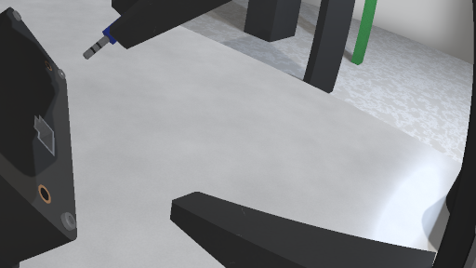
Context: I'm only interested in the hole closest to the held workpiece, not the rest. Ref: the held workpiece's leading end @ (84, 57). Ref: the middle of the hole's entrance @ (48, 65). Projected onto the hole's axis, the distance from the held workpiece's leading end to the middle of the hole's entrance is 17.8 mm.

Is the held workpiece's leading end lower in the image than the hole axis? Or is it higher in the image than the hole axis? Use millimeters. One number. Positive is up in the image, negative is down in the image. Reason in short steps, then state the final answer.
Tip at (84, 57), hole at (48, 65)
Gap along the axis ≈ 17.8 mm
Pushed straight in, it lands at (52, 77)
Its miss has a component of 12.2 px down in the image
Scale that way ≈ 2.14 px/mm
Offset = 12.2 / 2.14 = 5.7 mm
Answer: -5.7
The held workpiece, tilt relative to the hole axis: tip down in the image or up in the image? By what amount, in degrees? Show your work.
Tip at (84, 57)
10 mm back along its center line: (101, 43)
If it were straight, that would be at (103, 45)
The difference has a component of 2.4 px up in the image
At about 2.22 px/mm, that's 2.4 / 2.22 = 1.1 mm
Its tail end leans asin(1.1 / 10) = 6° that way, so its tip points down in the image
Answer: Down, 6°
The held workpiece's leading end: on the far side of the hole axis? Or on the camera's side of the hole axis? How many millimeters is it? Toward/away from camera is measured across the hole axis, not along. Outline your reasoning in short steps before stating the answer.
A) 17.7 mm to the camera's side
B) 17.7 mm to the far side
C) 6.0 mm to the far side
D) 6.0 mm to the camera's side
Tip at (84, 57), hole at (48, 65)
Gap along the axis ≈ 17.8 mm
Pushed straight in, it lands at (52, 77)
Its miss has a component of 3.2 px towards the camera
Scale that way ≈ 0.53 px/mm
Offset = 3.2 / 0.53 = 6.0 mm
Answer: D
